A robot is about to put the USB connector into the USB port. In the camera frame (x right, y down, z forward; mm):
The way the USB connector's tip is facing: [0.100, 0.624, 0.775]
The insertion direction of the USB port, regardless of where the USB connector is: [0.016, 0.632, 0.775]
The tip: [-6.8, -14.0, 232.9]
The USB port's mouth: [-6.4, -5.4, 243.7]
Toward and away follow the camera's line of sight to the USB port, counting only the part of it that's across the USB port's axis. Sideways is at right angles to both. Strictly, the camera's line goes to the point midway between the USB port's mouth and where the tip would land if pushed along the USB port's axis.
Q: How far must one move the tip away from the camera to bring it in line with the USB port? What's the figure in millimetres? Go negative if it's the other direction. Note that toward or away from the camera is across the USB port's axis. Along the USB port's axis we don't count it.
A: 0

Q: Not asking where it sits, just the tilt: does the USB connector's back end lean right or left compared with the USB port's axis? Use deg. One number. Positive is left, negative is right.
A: +5

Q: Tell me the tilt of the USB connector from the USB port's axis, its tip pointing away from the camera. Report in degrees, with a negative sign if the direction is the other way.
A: 0
